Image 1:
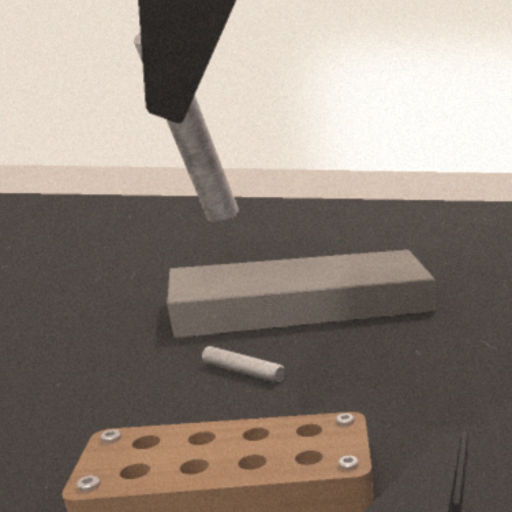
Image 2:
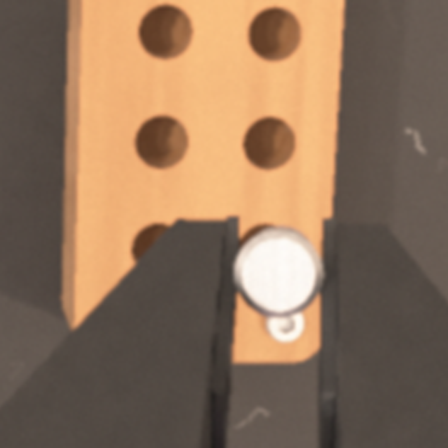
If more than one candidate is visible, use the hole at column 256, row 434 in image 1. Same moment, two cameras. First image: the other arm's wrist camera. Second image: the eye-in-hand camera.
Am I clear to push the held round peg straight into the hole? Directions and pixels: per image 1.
Not yet. Tilt the held round peg's rear end 12° right and 11° to the far side, pivoting on its tip. Move the held round peg 11 mm to the far side. Then push it straight in.
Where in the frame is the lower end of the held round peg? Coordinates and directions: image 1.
(223, 216)
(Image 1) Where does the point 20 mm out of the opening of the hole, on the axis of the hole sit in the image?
(245, 364)
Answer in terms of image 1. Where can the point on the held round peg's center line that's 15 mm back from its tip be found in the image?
(195, 144)
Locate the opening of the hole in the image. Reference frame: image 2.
(269, 143)
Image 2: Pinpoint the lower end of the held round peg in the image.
(280, 260)
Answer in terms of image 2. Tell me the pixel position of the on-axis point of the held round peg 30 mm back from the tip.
(278, 272)
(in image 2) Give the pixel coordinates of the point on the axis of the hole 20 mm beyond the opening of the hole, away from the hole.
(303, 170)
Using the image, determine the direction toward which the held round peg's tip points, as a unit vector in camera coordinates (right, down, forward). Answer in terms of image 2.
[0.08, -0.04, 1.00]
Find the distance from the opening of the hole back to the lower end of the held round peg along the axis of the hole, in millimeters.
59 mm
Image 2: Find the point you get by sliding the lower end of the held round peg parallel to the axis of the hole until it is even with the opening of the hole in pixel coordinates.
(185, 158)
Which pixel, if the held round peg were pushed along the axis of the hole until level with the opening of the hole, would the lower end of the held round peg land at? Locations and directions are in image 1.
(261, 454)
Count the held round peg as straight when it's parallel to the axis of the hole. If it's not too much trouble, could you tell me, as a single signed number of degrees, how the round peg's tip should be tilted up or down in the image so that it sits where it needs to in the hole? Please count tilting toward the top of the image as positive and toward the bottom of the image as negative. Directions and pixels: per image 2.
+11°
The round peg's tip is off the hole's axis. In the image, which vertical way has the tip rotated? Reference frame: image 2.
Down
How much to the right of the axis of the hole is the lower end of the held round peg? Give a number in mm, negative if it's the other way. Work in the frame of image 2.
-11
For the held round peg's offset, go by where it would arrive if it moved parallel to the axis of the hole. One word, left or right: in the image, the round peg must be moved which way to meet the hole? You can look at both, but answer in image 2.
right
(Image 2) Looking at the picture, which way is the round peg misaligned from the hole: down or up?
Down
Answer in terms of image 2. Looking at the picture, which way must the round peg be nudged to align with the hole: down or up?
Up
